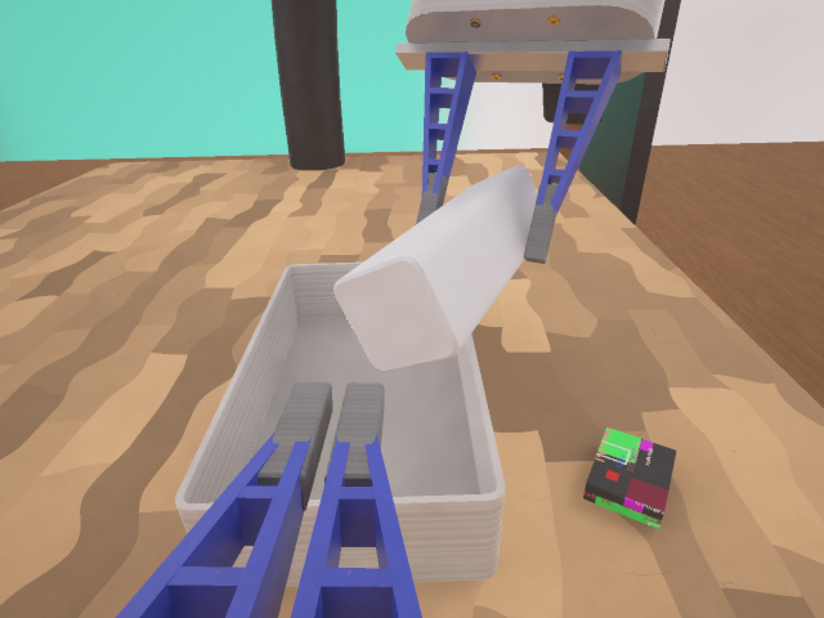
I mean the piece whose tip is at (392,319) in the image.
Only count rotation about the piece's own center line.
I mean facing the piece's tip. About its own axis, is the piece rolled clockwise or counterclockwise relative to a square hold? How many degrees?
counterclockwise, 28°

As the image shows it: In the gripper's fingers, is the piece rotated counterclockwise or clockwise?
counterclockwise

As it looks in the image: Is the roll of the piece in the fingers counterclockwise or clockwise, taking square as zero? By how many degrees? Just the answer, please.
counterclockwise, 28°

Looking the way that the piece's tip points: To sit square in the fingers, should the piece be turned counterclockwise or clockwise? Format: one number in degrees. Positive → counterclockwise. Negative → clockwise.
28
